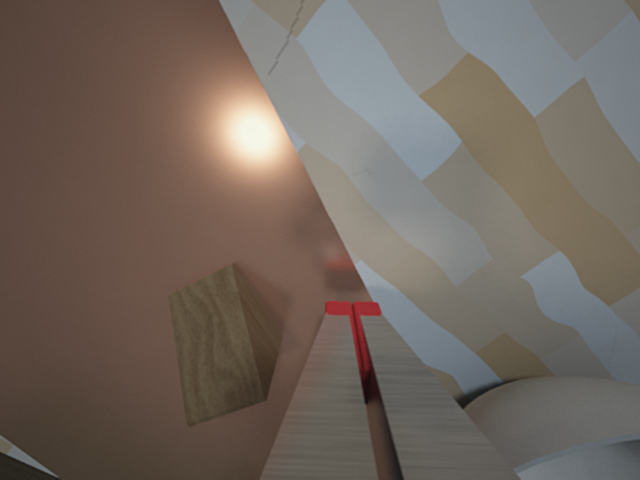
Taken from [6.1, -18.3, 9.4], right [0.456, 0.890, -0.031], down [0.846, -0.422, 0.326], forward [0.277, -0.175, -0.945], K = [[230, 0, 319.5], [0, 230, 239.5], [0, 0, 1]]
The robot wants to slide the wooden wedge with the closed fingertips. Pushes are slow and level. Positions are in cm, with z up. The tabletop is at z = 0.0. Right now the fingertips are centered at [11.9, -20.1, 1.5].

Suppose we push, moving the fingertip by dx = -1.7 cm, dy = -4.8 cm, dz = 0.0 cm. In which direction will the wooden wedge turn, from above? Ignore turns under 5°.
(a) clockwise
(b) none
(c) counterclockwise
c

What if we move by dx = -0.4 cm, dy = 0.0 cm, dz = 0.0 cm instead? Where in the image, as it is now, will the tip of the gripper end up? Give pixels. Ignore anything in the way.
[346, 307]
